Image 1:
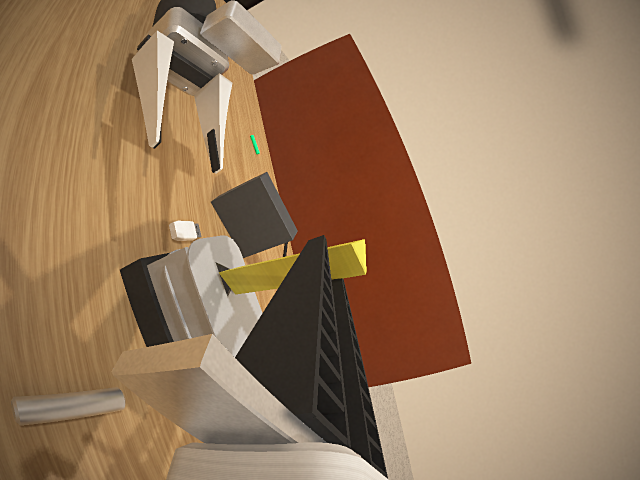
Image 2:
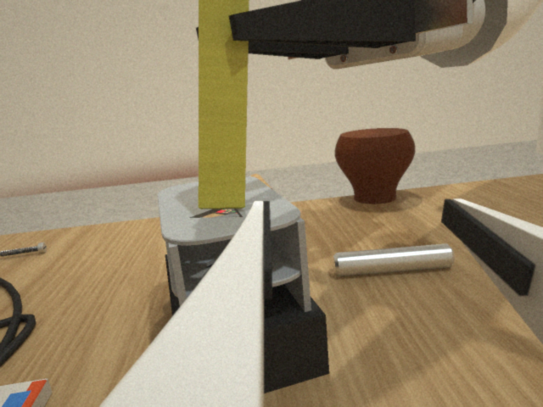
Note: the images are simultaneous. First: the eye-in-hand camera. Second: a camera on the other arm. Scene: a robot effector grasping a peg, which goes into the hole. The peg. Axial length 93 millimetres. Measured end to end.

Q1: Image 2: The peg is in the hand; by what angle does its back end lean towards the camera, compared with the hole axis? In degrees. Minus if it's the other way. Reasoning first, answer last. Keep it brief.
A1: If it were straight, the peg would be seen about 74° from end-on
It's seen about 80° from end-on
Its back end leans 80 - 74 = 6° away from the camera, so its tip points towards the camera
Answer: -6

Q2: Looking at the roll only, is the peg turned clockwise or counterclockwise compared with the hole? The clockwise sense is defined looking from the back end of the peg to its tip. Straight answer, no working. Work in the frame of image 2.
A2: Counterclockwise

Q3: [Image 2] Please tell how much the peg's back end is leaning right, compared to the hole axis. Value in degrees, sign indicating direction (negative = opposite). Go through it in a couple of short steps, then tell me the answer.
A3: Tip at [220, 206]
50 mm back along its center line: [221, 89]
If it were straight, that would be at [203, 88]
The difference has a component of 17.5 px right
At about 2.45 px/mm, that's 17.5 / 2.45 = 7.1 mm
Its back end leans asin(7.1 / 50) = 8° that way, so its tip points left
Answer: +8

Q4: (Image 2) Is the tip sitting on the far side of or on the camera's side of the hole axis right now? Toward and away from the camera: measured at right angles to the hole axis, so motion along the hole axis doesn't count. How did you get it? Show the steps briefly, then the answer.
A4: Image 2: tip at [220, 206], hole at [221, 212]
Image 1: tip at [230, 278], hole at [227, 277]
Let g be the gap along the axis, d the offset away from image 2's camera, and s the offset to the right in image 2
s ≈ -0.1 mm
In image 2 it looks 2.3 mm out along the axis: 0.96 g + 0.29 d = 2.3
In image 1 it looks 1.0 mm across the axis (down is positive): 0.99 d - 0.12 s = 1.0
Solving: g = 2.1 mm, d = 1.0 mm
Answer: Far side

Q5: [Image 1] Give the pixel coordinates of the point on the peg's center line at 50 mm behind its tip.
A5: [290, 266]

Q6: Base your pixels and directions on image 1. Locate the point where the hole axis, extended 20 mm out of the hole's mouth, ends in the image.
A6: [250, 269]

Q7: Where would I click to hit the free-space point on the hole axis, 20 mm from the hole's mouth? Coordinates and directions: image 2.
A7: [214, 167]

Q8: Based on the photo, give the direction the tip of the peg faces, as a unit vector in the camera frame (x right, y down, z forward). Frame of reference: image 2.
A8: [-0.03, 0.99, 0.16]

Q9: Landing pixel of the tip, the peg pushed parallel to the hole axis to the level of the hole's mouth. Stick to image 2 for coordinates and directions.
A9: [220, 211]

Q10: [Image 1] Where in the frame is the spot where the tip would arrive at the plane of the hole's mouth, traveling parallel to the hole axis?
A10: [228, 278]
